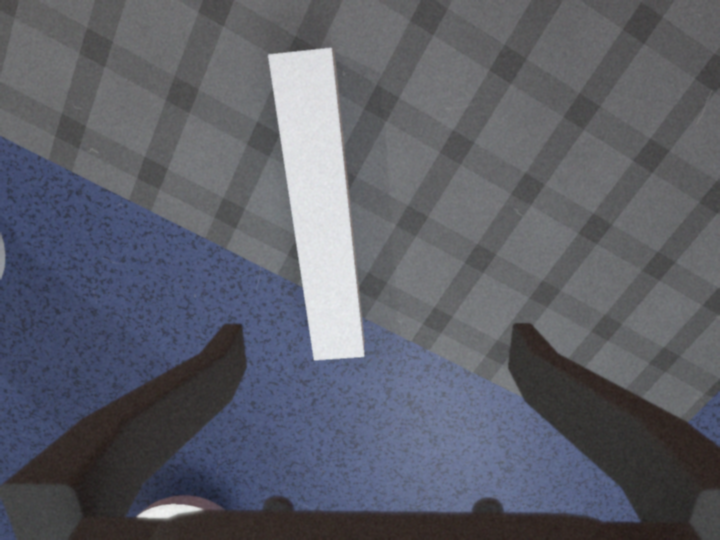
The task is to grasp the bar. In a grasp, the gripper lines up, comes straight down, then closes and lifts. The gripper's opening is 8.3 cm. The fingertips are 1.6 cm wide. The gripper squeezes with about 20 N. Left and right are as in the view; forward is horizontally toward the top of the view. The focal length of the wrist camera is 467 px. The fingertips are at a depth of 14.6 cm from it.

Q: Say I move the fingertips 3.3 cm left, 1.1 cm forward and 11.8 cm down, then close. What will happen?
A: It's held firmly, and lifts cleanly.
